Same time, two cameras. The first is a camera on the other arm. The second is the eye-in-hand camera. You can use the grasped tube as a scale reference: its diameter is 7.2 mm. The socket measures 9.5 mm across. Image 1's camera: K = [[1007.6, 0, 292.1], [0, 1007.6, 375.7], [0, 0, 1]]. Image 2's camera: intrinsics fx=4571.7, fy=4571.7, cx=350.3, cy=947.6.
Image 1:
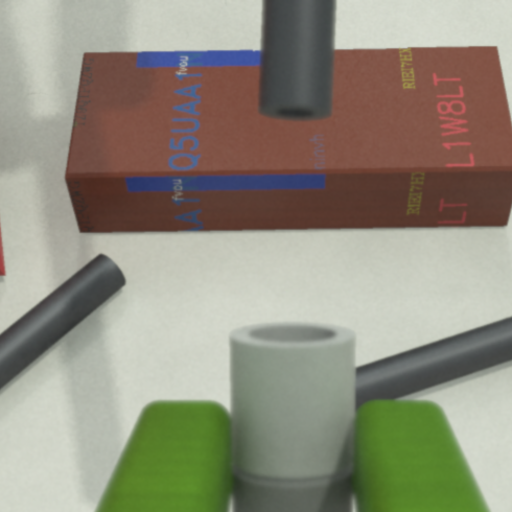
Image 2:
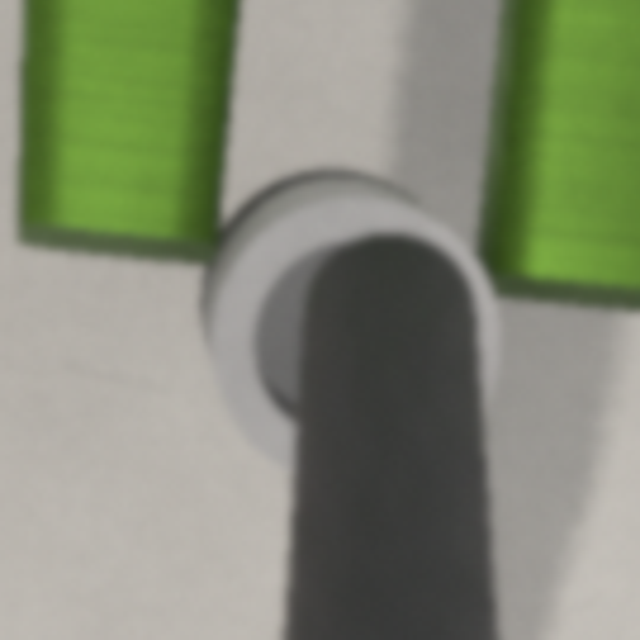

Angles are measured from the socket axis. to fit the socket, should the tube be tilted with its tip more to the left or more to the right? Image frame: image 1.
right
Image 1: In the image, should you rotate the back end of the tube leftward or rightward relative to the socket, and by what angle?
Leftward, 2.3°
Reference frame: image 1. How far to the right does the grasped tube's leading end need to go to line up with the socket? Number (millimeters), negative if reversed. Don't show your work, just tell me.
-0.2
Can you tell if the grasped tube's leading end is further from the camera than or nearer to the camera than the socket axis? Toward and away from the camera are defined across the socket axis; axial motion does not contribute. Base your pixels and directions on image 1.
nearer
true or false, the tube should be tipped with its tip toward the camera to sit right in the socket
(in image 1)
false
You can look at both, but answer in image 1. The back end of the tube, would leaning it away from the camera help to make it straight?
No
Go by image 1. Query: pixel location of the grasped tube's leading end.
[295, 112]
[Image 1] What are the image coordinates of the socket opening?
[292, 333]
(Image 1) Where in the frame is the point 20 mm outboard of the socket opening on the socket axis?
[292, 139]
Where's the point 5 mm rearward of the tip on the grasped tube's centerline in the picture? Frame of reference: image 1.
[297, 61]
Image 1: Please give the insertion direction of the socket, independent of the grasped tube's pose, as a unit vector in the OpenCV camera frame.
[0.00, 0.97, 0.24]
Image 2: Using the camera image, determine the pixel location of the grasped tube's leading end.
[390, 317]
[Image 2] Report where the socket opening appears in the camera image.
[356, 343]
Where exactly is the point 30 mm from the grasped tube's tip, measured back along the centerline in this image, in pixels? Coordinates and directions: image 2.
[390, 551]
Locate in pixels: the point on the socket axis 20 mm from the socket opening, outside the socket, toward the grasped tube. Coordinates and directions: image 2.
[383, 388]
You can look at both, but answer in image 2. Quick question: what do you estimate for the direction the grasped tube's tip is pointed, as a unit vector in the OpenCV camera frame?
[0.01, -0.40, 0.92]
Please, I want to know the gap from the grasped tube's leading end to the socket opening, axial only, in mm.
22.6 mm
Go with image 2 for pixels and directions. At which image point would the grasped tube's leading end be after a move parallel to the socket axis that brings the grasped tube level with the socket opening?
[358, 273]
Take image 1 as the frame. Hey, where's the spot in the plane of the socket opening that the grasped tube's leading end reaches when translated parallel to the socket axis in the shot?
[294, 339]
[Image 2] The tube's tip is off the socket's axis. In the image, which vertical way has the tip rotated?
Up
